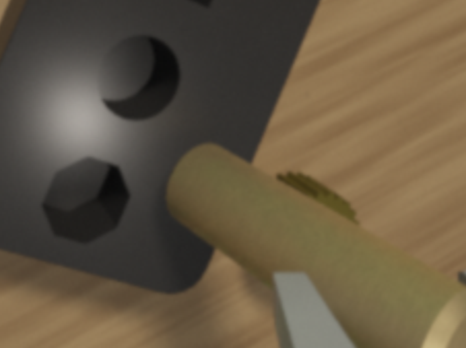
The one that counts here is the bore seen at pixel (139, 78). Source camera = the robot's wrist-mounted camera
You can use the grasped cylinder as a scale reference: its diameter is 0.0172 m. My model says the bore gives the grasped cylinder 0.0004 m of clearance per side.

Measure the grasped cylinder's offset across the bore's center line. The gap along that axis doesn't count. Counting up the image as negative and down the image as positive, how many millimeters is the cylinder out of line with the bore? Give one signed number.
+21.6 mm

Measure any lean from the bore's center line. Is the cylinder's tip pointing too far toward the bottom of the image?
No

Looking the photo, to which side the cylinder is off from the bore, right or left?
Right

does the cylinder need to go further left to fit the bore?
yes

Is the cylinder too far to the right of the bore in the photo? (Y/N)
Y

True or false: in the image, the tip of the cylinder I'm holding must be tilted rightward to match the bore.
True
